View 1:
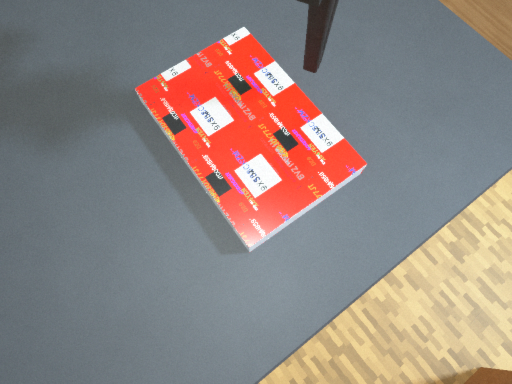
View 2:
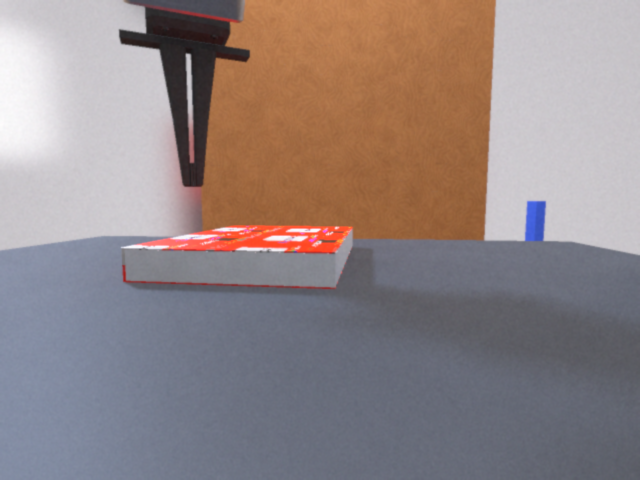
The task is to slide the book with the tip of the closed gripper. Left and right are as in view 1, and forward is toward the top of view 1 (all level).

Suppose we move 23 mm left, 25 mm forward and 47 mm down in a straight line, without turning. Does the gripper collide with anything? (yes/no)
yes
